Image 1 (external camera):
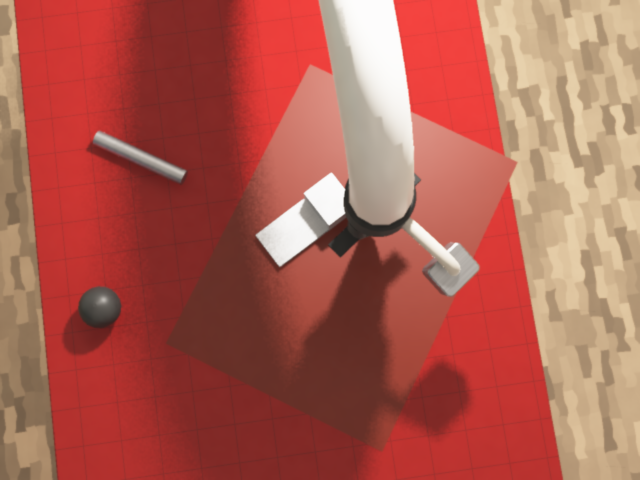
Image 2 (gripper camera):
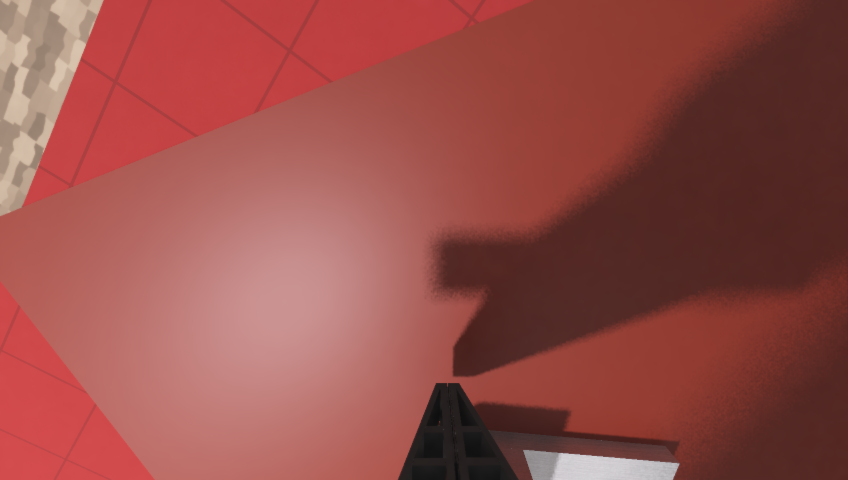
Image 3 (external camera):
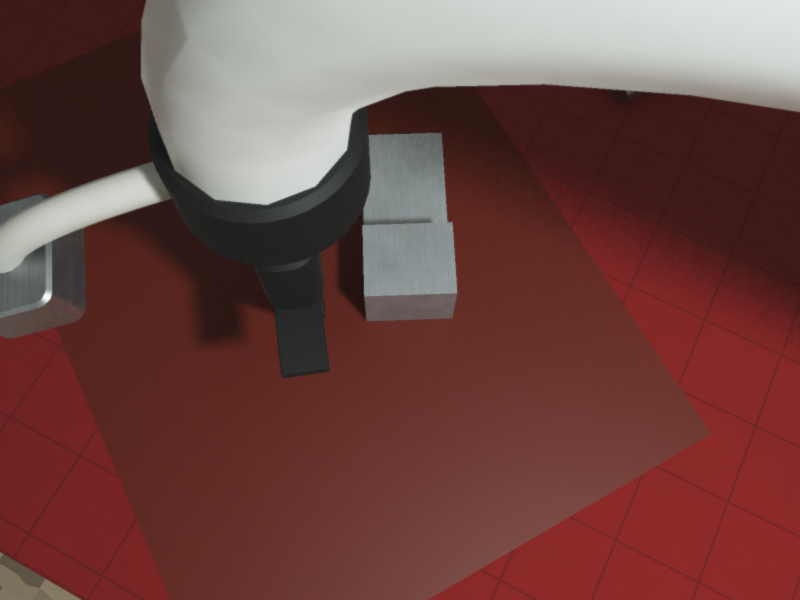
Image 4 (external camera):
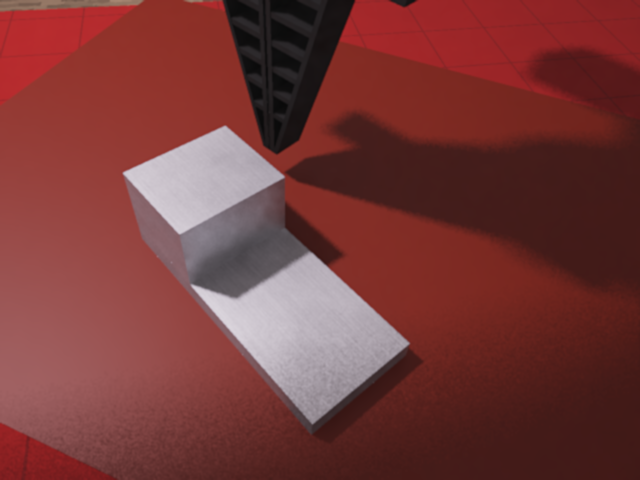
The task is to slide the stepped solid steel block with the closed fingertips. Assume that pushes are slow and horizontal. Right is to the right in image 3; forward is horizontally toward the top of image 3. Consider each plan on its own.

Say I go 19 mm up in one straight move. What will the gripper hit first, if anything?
Nothing

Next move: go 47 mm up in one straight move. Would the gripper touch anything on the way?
No.

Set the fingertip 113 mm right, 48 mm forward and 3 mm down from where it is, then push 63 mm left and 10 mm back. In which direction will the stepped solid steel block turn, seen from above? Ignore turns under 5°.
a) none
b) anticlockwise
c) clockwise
a
